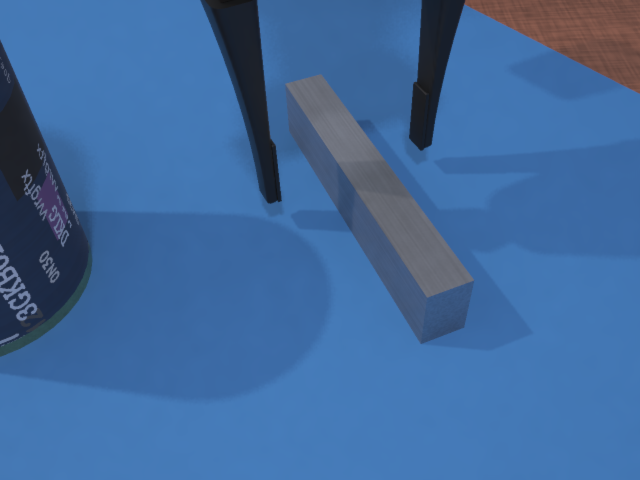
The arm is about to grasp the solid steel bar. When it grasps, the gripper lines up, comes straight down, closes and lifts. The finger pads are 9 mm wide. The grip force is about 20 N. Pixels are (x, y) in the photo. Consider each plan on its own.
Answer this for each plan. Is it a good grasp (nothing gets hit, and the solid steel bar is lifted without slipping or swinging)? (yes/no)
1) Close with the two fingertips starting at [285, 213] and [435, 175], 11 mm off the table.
yes
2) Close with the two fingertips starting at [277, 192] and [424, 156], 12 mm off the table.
yes
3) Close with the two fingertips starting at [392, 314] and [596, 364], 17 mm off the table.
no
